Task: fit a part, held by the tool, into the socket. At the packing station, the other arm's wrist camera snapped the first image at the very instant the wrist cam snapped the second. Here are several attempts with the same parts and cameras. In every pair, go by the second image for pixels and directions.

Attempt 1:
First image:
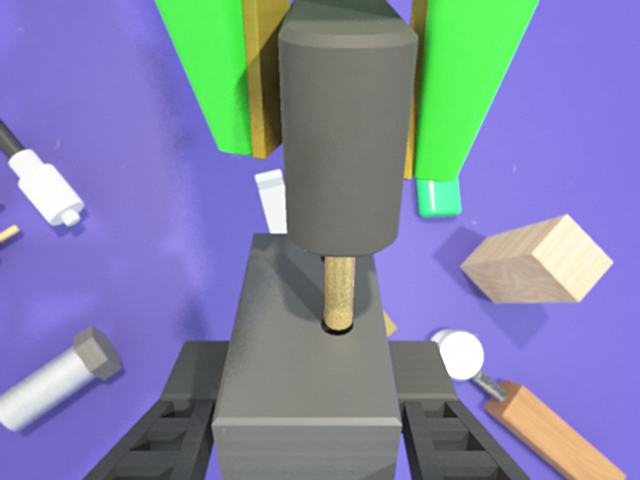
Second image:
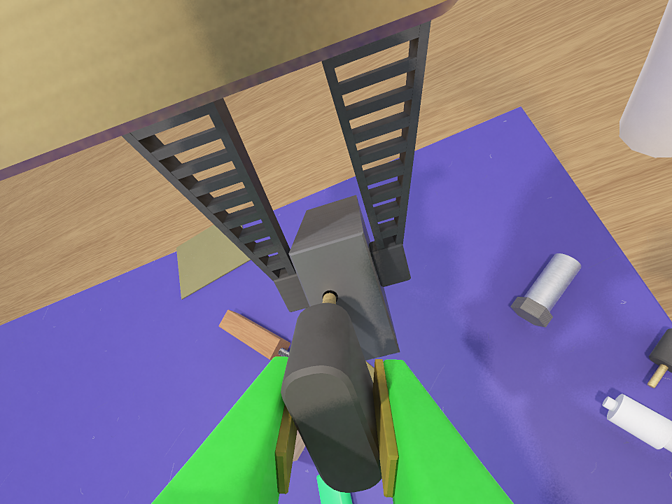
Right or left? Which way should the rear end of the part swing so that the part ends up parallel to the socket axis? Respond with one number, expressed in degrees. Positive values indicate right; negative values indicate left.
0.1
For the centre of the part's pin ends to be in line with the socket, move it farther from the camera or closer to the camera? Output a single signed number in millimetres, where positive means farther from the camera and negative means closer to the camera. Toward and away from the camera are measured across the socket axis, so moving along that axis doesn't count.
-0.1
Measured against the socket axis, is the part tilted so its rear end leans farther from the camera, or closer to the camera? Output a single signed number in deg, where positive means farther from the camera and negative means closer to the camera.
0.1
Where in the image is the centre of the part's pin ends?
[338, 321]

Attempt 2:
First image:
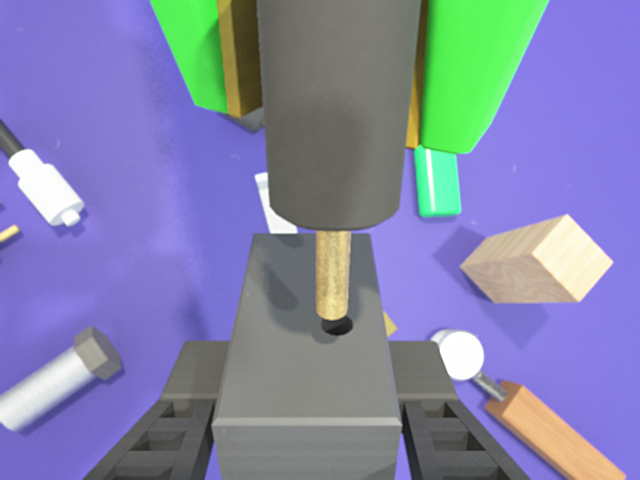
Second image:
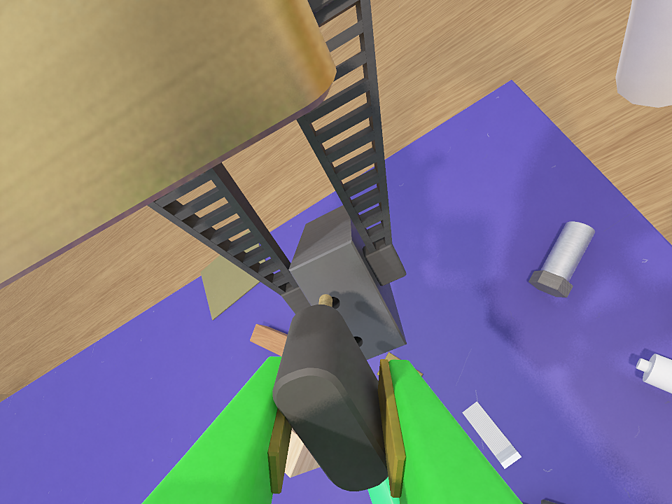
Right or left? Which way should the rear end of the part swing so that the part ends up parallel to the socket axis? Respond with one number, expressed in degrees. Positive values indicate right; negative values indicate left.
0.2
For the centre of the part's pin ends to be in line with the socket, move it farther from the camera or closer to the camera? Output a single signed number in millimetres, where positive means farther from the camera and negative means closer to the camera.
6.3
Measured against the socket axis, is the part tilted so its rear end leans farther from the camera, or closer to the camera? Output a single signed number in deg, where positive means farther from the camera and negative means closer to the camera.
0.1
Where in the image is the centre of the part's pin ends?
[338, 321]
